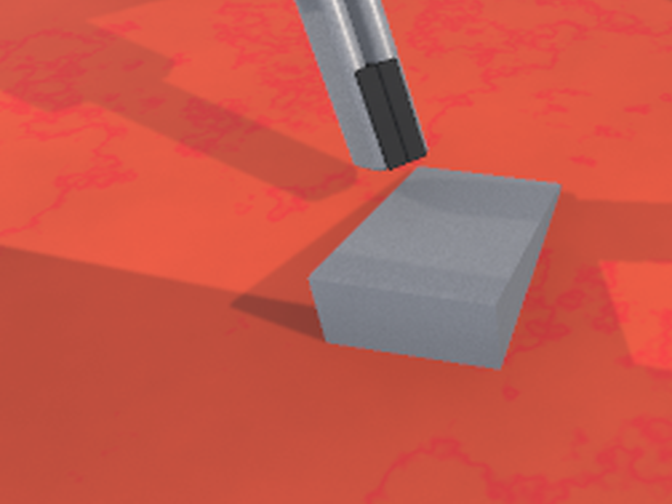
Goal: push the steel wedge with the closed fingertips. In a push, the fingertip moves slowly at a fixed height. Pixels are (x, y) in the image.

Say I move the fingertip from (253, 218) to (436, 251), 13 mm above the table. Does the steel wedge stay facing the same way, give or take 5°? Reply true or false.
true

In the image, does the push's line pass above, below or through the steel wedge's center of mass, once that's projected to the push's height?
Through it

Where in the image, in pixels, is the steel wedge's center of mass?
(441, 261)

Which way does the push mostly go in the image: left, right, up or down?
right
